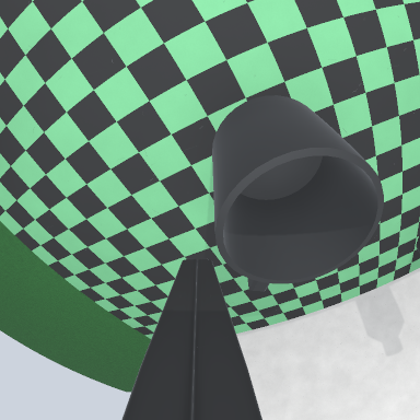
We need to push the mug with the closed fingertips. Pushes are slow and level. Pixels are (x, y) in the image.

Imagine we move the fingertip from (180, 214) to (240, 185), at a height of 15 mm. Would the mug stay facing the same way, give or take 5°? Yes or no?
Yes
